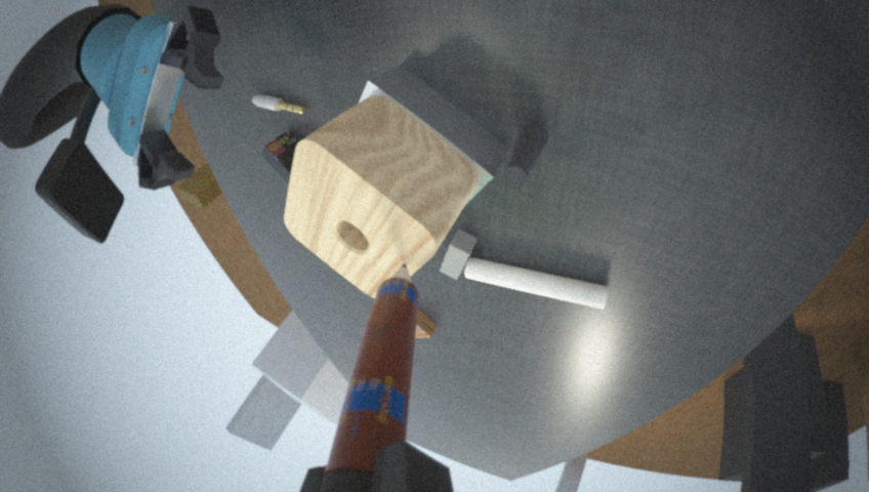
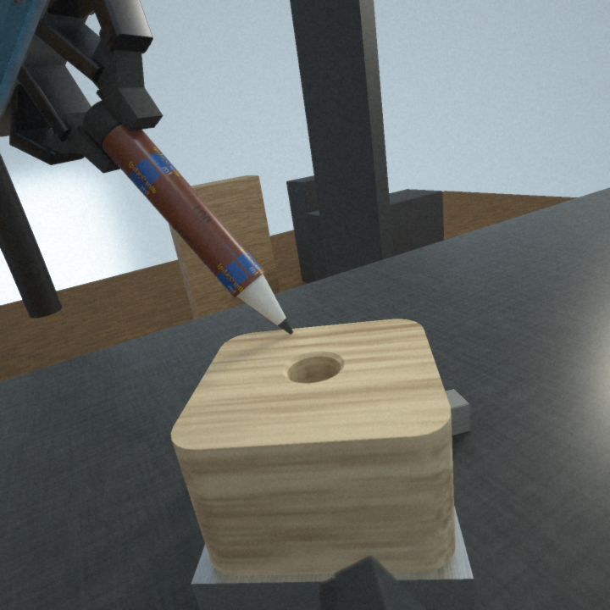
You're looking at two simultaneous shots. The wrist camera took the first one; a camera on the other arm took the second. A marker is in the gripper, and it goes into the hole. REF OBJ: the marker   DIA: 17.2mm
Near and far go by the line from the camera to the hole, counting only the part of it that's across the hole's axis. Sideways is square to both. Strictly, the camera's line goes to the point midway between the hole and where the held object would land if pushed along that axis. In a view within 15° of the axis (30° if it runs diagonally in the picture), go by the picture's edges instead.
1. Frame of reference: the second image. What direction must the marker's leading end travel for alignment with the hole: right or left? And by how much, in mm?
6.2 mm right
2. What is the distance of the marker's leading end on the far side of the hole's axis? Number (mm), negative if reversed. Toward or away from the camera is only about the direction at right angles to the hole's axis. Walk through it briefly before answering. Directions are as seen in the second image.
The second image: leading end at [291, 333], hole at [313, 366]
The first image: leading end at [404, 265], hole at [350, 237]
Let g be the gap along the axis, d the offset away from the second image's camera, and s the offset to the right in the second image
s ≈ -6.2 mm
In the second image it looks 15.6 mm out along the axis: 0.87 g + 0.49 d + 0.01 s = 15.6
In the first image it looks 27.9 mm across the axis (right is positive): 0.95 d + 0.3 s = 27.9
Solving: g = 0.4 mm, d = 31.3 mm
=> 31.3
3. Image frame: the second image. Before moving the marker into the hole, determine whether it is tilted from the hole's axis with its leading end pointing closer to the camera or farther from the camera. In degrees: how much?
15° closer
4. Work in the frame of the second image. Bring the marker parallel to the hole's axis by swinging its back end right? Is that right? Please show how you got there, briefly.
Leading end at [291, 333]
50 mm back along its center line: [215, 245]
If it were straight, that would be at [271, 220]
The difference has a component of 62.7 px left
At about 2.45 px/mm, that's 62.7 / 2.45 = 25.6 mm
Its back end leans asin(25.6 / 50) = 31° that way, so its leading end points right
=> yes
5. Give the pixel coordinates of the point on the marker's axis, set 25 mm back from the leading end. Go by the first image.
[398, 292]
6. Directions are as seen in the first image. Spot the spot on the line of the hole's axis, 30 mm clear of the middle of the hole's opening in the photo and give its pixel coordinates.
[314, 280]
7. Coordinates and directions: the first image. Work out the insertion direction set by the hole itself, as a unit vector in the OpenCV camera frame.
[0.42, -0.67, 0.62]
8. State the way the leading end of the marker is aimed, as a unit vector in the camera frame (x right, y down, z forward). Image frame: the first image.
[0.00, -0.39, 0.92]
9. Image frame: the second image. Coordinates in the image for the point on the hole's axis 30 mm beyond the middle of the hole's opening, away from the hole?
[301, 291]
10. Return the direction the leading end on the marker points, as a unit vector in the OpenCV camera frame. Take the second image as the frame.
[0.65, 0.75, 0.12]
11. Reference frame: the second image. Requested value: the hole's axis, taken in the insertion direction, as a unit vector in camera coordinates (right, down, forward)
[0.14, 0.92, 0.37]
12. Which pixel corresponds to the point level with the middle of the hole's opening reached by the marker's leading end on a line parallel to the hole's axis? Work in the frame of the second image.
[292, 334]
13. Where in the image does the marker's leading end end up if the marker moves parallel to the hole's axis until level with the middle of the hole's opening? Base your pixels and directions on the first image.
[405, 264]
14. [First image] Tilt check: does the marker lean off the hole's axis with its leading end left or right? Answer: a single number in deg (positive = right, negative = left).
-7
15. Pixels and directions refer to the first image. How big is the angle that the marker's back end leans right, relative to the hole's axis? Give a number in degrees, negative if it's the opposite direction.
7
